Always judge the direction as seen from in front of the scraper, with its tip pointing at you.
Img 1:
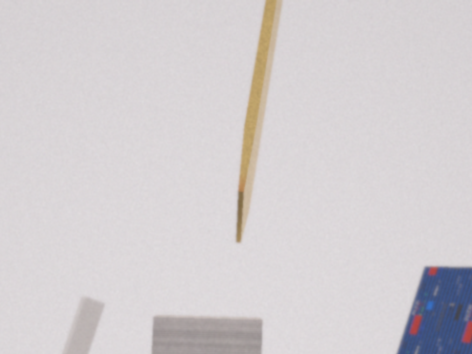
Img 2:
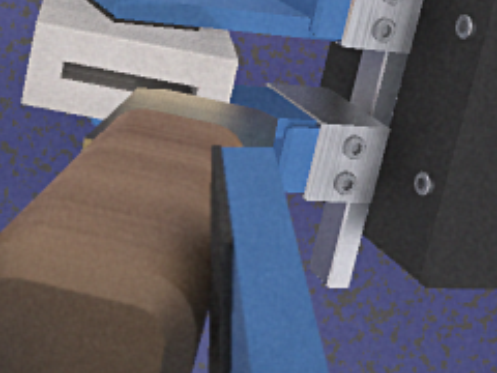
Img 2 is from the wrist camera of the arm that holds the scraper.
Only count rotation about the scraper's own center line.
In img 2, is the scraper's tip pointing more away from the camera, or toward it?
Away
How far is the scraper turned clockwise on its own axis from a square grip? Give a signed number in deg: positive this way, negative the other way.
-11
